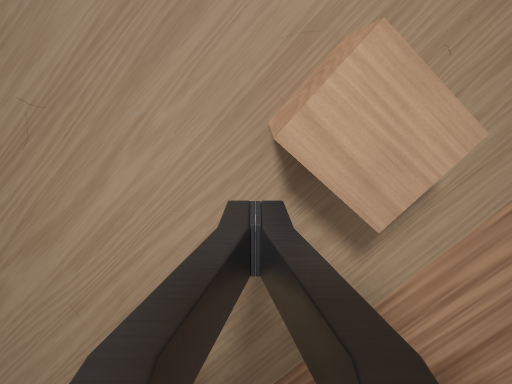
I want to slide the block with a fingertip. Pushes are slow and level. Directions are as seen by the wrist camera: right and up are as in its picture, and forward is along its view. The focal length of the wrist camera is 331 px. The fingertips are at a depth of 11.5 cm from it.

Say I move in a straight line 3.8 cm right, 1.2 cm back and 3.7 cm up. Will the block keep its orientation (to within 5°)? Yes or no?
No

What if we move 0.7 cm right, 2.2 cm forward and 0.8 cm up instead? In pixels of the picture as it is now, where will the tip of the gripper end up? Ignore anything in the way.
[273, 201]

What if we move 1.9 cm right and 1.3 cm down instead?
[309, 262]

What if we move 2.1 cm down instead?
[255, 287]

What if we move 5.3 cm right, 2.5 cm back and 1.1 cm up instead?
[452, 194]

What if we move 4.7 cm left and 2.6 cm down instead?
[120, 300]
